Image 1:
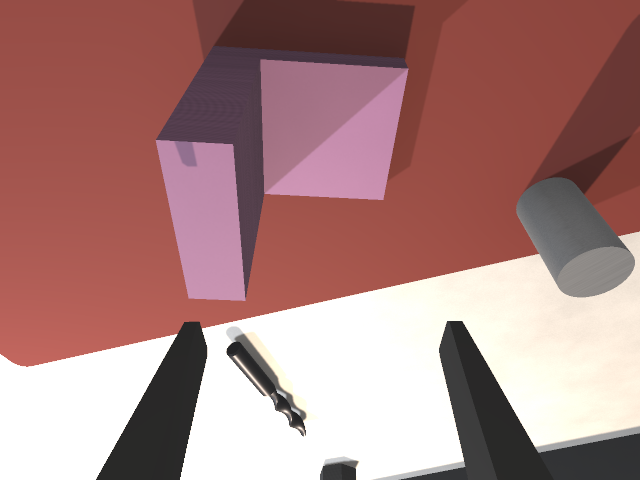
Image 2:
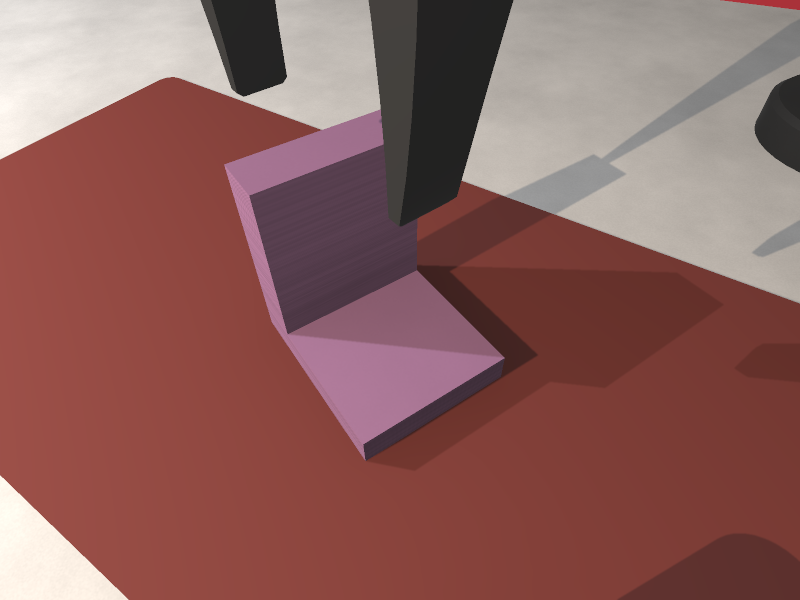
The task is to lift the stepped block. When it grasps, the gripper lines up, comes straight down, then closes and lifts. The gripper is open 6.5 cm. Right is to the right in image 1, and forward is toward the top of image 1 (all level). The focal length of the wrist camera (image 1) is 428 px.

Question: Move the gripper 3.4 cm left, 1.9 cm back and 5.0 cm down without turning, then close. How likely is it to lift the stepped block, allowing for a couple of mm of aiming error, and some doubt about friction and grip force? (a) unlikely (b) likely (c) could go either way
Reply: c

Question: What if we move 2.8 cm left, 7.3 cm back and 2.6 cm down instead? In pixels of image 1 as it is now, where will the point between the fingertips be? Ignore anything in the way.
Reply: [257, 389]

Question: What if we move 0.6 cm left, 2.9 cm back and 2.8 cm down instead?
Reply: [306, 320]
